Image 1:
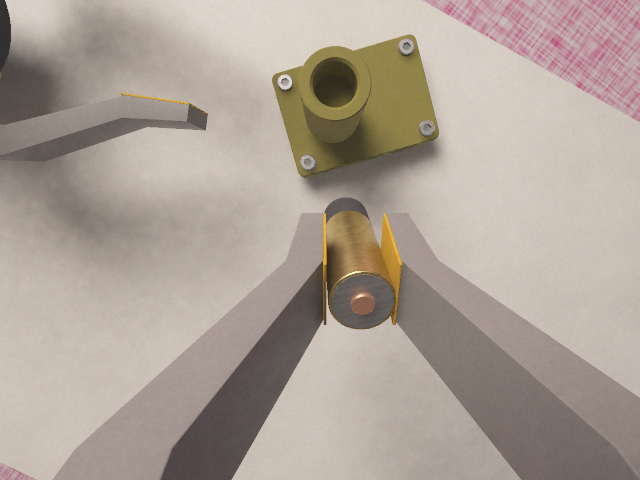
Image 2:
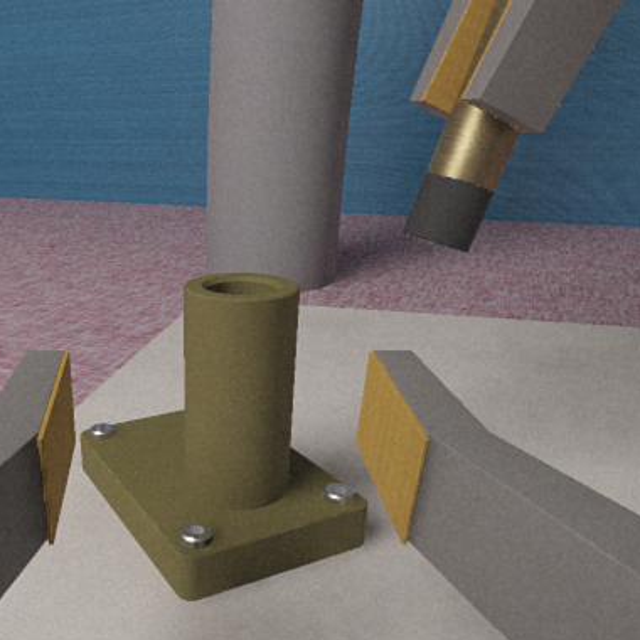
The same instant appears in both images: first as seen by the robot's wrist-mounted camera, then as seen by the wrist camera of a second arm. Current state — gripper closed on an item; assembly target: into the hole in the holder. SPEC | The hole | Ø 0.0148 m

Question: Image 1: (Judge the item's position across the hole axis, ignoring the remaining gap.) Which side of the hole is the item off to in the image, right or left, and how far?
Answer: Right, 3.2 mm

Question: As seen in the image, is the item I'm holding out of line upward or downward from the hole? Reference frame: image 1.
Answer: downward

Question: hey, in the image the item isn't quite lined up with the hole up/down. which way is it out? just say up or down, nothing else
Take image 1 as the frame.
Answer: down

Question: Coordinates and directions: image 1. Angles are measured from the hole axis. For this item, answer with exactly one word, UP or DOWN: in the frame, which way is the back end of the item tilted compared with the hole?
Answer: DOWN
